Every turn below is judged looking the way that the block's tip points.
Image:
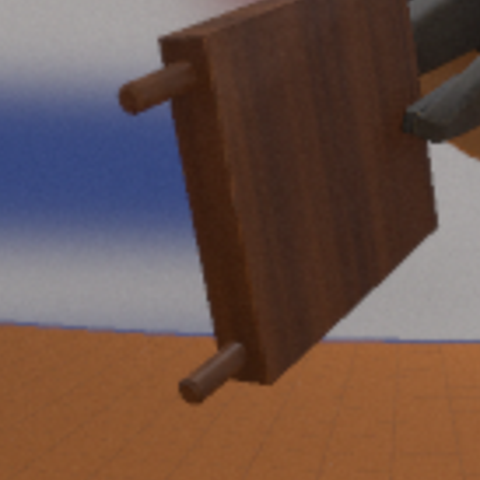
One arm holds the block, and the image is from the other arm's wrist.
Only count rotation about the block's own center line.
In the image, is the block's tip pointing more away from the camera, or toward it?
toward

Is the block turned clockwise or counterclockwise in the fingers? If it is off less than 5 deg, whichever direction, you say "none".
clockwise

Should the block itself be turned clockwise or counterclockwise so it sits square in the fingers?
counterclockwise
